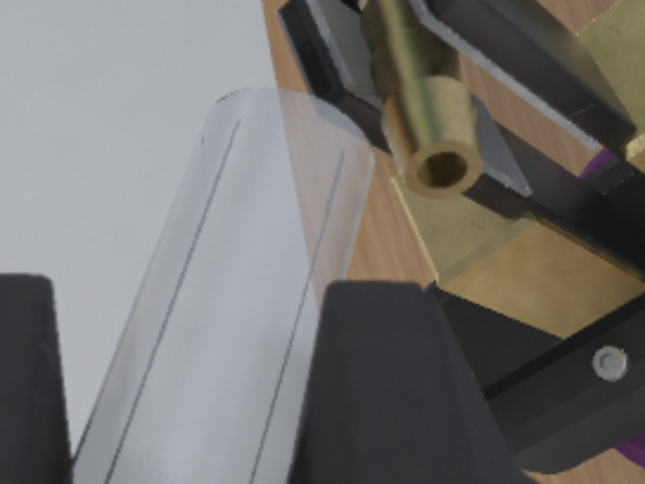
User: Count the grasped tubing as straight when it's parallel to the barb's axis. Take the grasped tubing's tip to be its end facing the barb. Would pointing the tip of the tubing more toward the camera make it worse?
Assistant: Yes
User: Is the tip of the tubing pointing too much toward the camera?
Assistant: Yes
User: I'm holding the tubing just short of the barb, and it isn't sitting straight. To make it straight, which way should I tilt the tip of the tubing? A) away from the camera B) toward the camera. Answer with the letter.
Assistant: A
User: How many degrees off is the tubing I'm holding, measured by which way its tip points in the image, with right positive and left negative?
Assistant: 20°
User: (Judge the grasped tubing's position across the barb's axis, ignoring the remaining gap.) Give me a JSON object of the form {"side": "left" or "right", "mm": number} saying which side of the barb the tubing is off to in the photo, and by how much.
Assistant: {"side": "left", "mm": 10.8}
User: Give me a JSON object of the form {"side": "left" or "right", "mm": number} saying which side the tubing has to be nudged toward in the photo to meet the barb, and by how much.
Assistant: {"side": "right", "mm": 10.8}
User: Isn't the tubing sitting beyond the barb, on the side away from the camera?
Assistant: No
